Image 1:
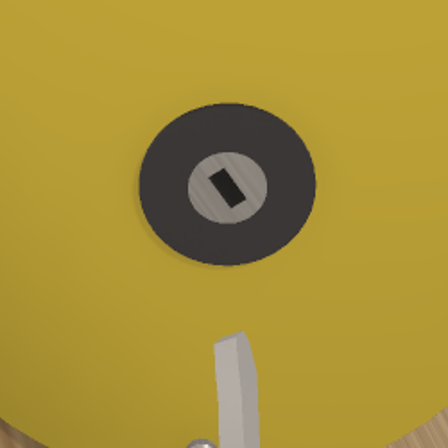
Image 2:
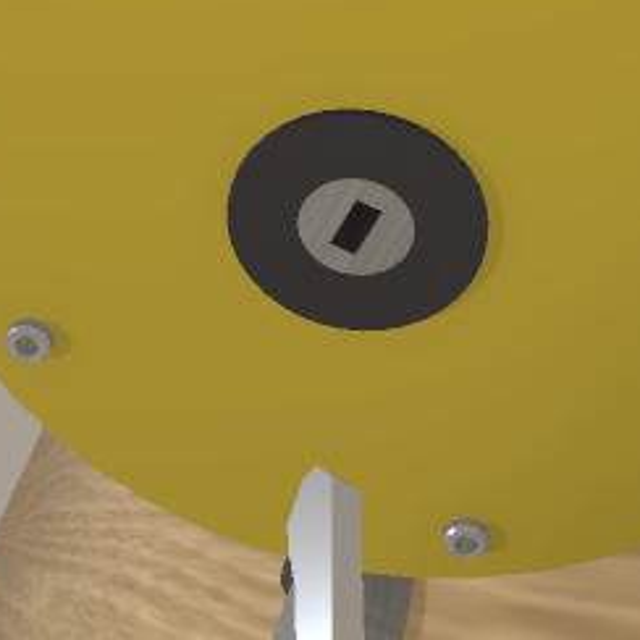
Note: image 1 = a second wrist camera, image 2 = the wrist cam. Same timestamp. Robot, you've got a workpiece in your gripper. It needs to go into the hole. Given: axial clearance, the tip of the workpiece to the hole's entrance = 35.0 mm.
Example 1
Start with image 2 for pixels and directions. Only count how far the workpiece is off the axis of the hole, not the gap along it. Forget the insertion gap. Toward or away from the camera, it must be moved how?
Away from the camera
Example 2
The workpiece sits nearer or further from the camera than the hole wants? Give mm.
Nearer, 0.9 mm.
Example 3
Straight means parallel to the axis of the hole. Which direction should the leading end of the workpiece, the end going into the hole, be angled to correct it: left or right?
right
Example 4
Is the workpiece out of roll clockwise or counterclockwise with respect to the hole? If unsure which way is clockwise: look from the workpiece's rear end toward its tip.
clockwise
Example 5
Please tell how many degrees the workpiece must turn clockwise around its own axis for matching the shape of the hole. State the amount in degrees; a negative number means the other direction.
-9
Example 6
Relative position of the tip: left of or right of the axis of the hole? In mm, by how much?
0.8 mm right
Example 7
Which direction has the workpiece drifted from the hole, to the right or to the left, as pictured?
It has drifted to the right.
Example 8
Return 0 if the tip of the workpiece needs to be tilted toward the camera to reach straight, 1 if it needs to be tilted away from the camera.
0
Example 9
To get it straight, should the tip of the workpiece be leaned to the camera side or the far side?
Lean it 3° to the camera side.
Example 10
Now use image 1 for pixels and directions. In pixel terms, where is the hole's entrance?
[227, 188]
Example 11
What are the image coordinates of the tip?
[235, 339]
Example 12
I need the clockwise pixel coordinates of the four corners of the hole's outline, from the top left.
[207, 177], [224, 167], [247, 199], [230, 208]
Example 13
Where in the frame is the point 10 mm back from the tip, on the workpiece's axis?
[236, 407]
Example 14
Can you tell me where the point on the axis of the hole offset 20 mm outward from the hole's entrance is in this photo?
[230, 260]
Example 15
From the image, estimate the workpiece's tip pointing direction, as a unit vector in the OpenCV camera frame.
[0.00, -0.41, 0.91]
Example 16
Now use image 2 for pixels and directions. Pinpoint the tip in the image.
[323, 480]
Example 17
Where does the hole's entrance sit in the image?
[355, 227]
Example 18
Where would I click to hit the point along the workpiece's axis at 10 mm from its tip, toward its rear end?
[322, 579]
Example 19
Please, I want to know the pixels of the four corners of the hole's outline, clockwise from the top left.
[356, 199], [382, 211], [354, 255], [329, 243]
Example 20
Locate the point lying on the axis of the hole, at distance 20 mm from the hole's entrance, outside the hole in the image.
[333, 358]
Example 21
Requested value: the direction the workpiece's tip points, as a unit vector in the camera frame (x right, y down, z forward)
[0.00, -0.41, 0.91]
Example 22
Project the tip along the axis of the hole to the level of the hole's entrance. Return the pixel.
[364, 222]
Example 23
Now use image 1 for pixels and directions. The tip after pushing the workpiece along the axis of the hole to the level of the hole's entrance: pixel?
[228, 194]
